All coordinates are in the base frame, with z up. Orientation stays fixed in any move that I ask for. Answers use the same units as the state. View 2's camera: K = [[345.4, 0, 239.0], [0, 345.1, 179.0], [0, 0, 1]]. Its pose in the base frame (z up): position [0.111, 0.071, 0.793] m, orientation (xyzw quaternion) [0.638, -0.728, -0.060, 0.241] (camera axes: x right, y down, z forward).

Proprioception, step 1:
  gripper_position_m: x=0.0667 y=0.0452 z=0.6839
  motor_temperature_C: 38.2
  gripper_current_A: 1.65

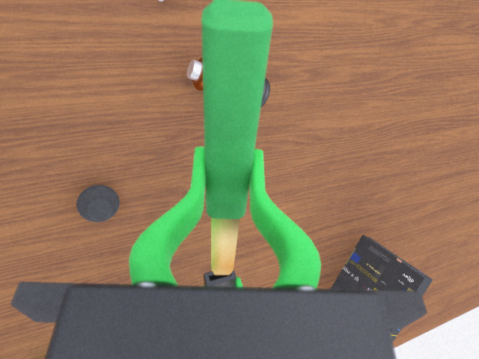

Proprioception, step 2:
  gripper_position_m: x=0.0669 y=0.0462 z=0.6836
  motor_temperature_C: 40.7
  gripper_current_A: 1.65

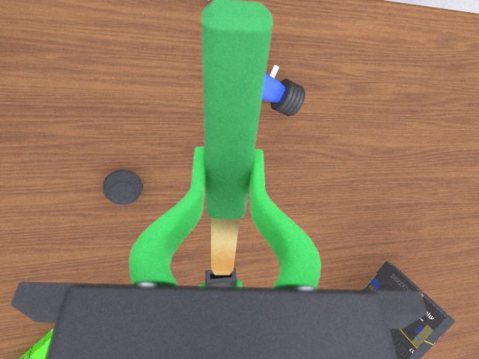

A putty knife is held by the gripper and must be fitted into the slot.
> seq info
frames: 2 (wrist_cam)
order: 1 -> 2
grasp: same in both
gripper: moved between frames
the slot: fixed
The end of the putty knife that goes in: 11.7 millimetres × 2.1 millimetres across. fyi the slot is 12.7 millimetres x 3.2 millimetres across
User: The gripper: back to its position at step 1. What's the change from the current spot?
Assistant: x=-0.0002 y=-0.0010 z=0.0003
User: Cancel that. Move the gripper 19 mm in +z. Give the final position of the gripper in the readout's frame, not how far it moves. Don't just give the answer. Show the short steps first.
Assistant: Now at x=0.0669 y=0.0462 z=0.6836
Move by x=0.0000 y=0.0000 z=0.0190
x: 0.0669 + 0.0000 = 0.0669
y: 0.0462 + 0.0000 = 0.0462
z: 0.6836 + 0.0190 = 0.7026
Answer: x=0.0669 y=0.0462 z=0.7026
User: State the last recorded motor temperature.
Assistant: 40.7 C
